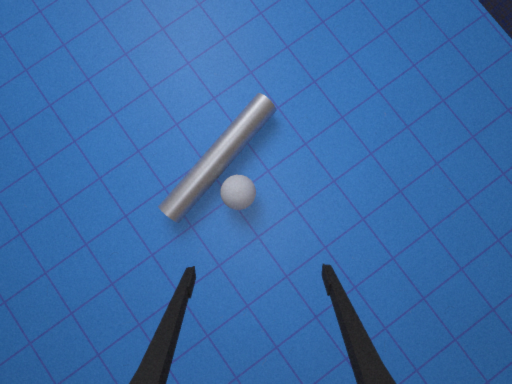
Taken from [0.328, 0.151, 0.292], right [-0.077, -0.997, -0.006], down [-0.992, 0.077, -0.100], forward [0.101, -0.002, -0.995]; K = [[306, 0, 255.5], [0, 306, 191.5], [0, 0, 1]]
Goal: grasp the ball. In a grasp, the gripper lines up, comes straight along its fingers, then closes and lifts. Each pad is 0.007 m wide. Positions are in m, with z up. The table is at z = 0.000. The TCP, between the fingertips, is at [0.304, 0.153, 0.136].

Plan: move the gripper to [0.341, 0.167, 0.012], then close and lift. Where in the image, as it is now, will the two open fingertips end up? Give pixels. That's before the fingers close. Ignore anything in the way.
[204, 210] and [273, 209]

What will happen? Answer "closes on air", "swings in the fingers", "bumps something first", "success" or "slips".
slips
